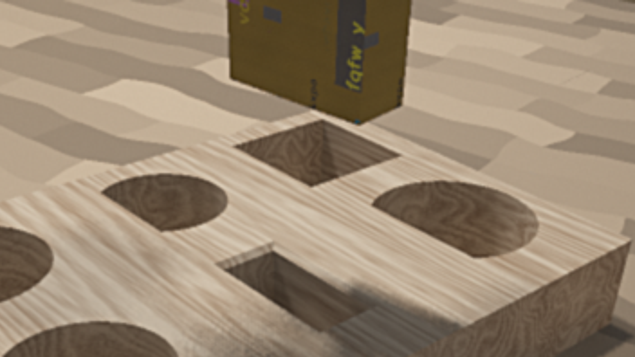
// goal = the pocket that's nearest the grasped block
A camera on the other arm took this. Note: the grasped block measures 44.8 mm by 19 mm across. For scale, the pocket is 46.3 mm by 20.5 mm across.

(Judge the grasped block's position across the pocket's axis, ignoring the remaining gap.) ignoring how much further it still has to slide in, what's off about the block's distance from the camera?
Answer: it's too far

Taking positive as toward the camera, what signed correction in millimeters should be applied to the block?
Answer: +5 mm

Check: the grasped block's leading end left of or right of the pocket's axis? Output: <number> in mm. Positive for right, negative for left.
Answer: 5

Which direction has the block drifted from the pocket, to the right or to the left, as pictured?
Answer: It has drifted to the right.

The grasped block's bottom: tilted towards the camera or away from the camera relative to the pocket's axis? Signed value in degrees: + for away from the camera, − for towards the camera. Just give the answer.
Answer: 1

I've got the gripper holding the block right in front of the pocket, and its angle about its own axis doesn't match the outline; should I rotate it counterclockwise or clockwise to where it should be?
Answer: Rotate it 9° clockwise.

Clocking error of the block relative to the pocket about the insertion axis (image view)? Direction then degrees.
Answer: CCW 9 deg

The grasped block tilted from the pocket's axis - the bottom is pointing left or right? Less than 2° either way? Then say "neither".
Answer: neither
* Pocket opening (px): x=295, y=283
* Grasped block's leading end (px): x=314, y=93
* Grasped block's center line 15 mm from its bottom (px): x=316, y=35
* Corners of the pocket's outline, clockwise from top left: x=221, y=264, x=273, y=244, x=372, y=303, x=320, y=327
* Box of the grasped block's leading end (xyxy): [232, 64, 400, 126]
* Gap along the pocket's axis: 55 mm
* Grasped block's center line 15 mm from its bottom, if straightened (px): x=315, y=34
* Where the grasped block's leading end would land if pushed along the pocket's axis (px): x=313, y=275
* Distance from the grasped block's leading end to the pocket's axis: 7 mm
